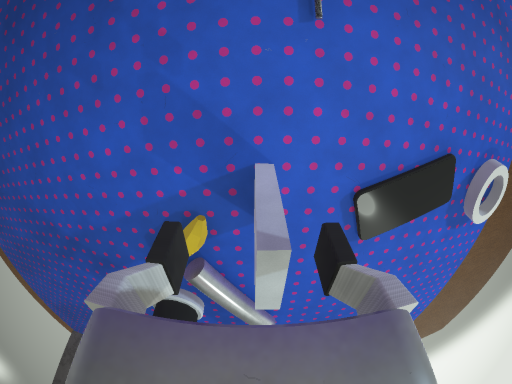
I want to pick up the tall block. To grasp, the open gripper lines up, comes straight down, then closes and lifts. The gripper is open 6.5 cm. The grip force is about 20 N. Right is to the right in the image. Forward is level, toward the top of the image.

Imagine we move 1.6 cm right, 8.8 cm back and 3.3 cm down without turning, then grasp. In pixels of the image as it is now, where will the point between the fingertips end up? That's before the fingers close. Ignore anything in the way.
[271, 287]

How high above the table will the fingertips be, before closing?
7.7 cm

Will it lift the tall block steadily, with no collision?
No.

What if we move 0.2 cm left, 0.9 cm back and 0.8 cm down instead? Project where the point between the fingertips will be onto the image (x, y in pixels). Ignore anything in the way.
[248, 244]

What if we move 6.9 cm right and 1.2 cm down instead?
[370, 221]

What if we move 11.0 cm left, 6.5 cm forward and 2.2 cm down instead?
[64, 119]

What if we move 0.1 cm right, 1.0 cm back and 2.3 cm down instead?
[254, 228]

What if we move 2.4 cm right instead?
[300, 240]

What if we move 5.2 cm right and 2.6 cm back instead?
[340, 270]

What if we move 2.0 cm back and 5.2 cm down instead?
[252, 212]

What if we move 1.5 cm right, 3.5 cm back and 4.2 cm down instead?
[272, 236]
